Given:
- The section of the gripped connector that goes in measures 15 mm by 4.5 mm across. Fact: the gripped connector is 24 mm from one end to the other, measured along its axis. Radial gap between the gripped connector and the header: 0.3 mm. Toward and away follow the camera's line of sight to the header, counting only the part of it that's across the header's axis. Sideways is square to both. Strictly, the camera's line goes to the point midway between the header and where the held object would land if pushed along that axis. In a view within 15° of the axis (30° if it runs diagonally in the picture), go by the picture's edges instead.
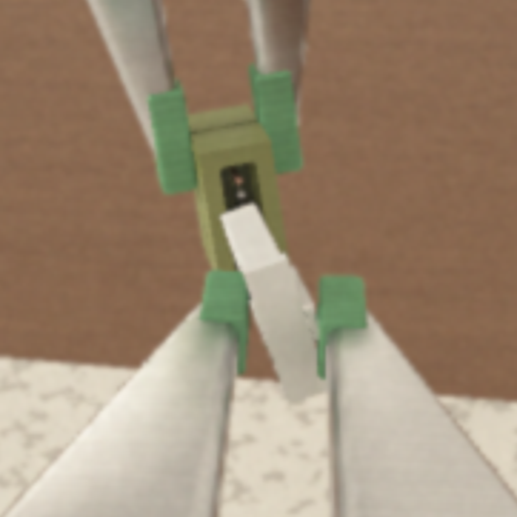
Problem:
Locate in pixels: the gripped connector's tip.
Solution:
[255, 262]

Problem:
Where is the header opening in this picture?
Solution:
[245, 218]

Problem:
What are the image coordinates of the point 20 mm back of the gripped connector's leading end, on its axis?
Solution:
[281, 319]

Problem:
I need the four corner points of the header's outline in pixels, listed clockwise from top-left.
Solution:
[218, 167], [255, 161], [272, 267], [236, 274]

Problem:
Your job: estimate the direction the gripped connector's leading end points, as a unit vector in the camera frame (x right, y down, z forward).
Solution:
[-0.13, -0.26, 0.96]

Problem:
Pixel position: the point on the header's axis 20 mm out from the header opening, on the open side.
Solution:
[268, 265]

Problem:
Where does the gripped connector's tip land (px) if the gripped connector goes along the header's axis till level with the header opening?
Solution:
[234, 216]

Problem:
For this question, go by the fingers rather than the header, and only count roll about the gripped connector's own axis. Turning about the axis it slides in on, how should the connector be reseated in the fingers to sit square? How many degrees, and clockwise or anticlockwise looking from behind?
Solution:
19 degrees clockwise

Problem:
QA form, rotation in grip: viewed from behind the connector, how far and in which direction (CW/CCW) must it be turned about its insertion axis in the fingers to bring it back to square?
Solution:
19° CW

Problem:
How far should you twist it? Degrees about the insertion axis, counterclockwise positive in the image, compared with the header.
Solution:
-9

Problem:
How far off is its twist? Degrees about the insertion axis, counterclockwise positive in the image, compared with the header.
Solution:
+9

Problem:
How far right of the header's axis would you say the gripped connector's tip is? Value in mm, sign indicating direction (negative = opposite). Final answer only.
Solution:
-1.3

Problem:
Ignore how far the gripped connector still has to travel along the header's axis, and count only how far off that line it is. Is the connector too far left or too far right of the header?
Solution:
left

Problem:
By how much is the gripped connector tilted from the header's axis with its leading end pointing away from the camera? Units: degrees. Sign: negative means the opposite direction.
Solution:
0

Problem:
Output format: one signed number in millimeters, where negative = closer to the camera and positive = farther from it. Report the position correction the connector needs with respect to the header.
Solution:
1.0

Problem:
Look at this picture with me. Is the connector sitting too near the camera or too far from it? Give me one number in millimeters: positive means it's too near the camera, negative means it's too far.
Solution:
+1.0 mm

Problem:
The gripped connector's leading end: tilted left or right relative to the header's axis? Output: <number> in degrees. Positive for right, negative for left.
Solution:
0

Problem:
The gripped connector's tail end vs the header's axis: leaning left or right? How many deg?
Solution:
0°
